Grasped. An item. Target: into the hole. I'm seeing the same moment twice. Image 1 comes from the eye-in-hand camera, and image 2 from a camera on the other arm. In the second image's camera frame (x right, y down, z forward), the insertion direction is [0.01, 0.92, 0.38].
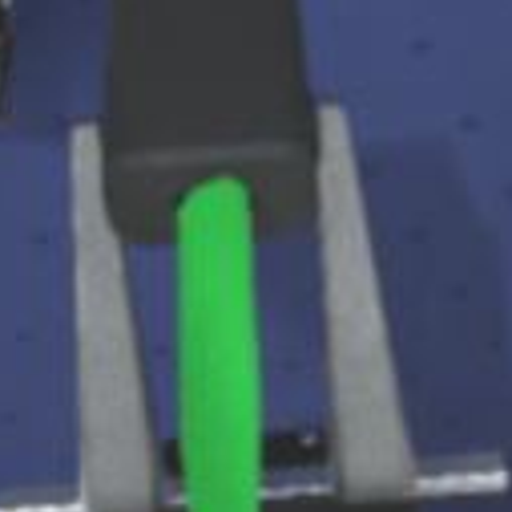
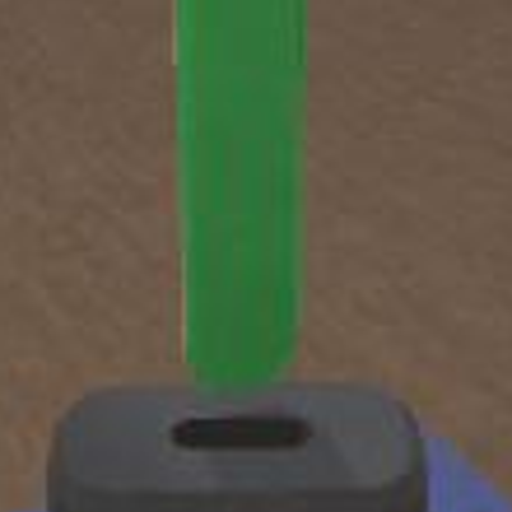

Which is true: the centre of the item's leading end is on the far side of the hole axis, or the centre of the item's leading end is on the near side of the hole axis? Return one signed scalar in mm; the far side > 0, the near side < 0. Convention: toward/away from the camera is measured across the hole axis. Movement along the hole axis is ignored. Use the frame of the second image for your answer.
6.5

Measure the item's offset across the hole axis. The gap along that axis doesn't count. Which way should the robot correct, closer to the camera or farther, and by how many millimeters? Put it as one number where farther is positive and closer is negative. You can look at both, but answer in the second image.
-6.5 mm

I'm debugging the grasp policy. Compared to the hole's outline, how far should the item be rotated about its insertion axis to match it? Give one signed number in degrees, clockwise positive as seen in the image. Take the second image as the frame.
24°

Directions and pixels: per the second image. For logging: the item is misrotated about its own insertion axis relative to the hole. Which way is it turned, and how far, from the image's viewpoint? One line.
counterclockwise 24 degrees
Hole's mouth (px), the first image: (213, 203)
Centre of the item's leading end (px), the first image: (212, 188)
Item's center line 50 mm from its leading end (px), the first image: (220, 406)
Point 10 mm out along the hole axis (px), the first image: (215, 241)
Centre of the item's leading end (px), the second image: (241, 380)
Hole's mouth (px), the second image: (240, 433)
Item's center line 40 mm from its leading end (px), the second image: (239, 43)
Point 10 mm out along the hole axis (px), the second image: (239, 353)
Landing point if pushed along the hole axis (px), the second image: (242, 400)
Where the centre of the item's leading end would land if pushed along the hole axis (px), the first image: (211, 178)
